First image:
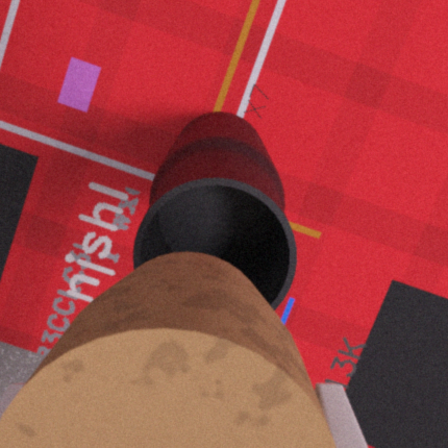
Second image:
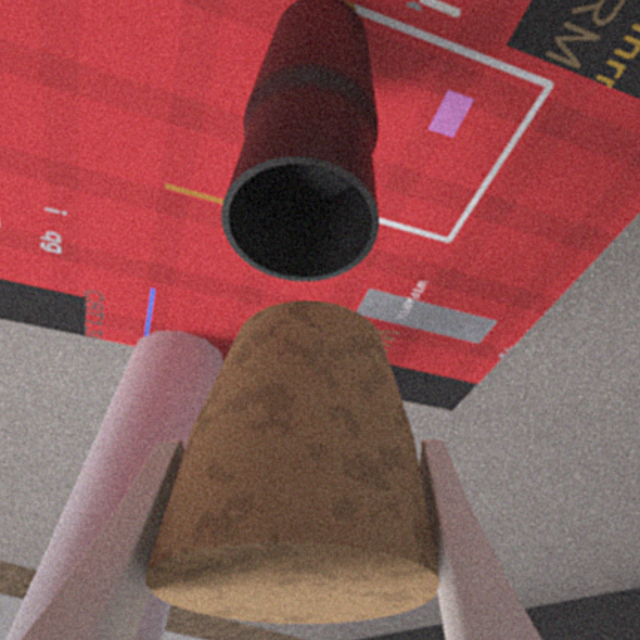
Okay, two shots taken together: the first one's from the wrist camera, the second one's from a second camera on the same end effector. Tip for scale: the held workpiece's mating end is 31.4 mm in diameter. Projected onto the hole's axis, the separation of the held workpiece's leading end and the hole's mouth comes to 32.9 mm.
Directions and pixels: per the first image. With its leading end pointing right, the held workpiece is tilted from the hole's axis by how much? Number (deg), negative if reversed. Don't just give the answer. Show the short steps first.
Leading end at (187, 329)
20 mm back along its center line: (175, 409)
If it were straight, that would be at (176, 412)
The difference has a component of 0.3 px left
At about 8.57 px/mm, that's 0.3 / 8.57 = 0.0 mm
Its rear end leans asin(0.0 / 20) = 0° that way
Final answer: 0
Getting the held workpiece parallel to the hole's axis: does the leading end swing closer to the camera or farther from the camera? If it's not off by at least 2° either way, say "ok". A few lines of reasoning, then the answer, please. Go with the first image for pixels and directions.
If it were straight, the held workpiece would be seen about 27° from end-on
It's seen about 27° from end-on
Its rear end leans 27 - 27 = 0°
Final answer: ok
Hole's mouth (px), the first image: (214, 258)
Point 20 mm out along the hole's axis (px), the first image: (213, 298)
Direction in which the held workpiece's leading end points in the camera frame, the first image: [0.00, -0.14, 0.99]
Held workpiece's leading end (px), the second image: (309, 349)
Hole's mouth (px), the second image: (300, 226)
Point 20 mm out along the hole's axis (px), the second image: (293, 290)
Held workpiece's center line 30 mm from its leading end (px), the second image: (296, 555)
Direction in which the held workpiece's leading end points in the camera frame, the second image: [0.00, -0.65, 0.76]
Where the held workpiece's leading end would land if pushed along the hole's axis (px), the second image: (317, 228)
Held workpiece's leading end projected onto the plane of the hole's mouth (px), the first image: (197, 254)
